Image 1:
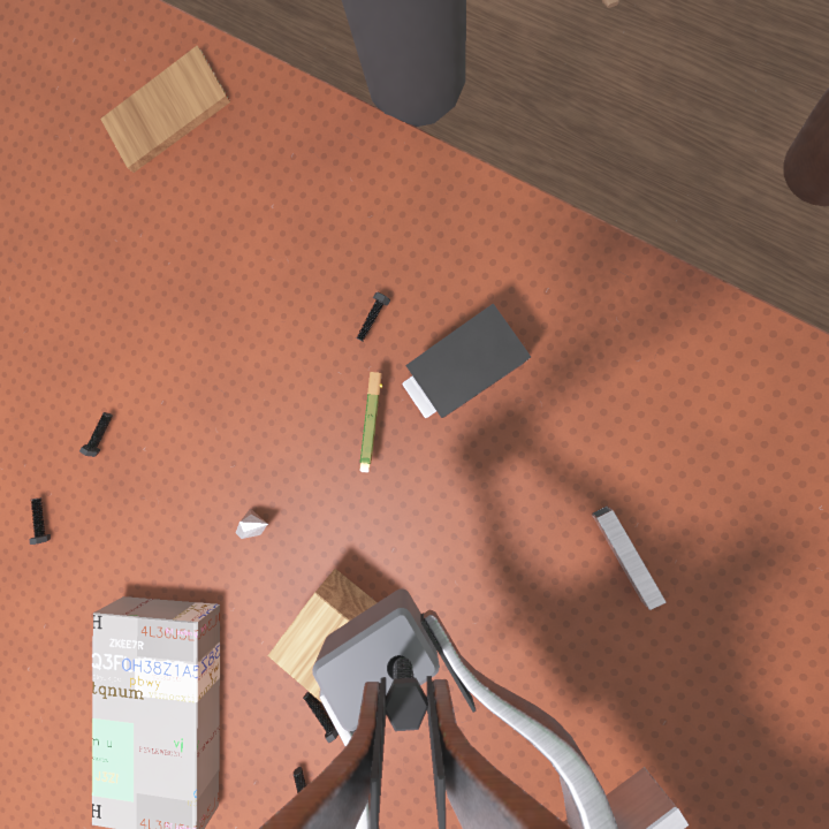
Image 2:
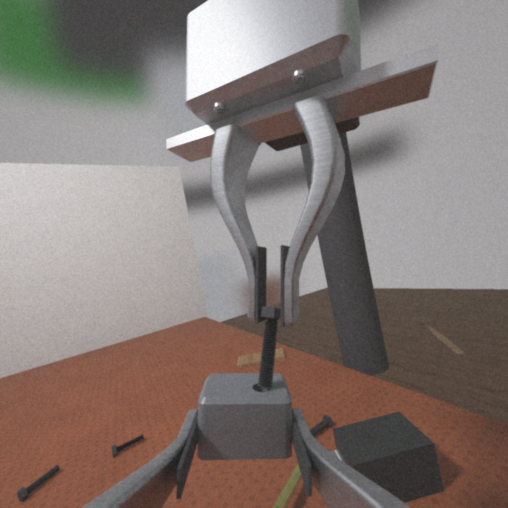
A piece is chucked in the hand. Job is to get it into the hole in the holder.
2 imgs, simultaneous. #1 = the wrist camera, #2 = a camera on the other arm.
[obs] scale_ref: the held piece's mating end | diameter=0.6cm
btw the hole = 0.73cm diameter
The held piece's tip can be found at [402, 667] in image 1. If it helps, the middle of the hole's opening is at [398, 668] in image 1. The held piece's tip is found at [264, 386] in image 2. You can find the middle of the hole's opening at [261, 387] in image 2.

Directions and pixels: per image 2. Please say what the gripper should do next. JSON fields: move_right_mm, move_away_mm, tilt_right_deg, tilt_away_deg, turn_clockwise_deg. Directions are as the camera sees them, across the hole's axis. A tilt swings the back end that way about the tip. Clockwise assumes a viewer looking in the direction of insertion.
{"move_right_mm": -1.3, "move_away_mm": 0.3, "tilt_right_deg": -6, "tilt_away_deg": -9, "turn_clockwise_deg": 0}
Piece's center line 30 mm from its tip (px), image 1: [406, 706]
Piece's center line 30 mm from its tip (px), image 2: [273, 308]
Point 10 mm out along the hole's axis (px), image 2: [261, 361]
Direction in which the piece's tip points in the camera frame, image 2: [-0.12, 0.97, -0.21]
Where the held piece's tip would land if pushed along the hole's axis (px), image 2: [264, 387]
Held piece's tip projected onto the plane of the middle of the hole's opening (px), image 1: [402, 666]
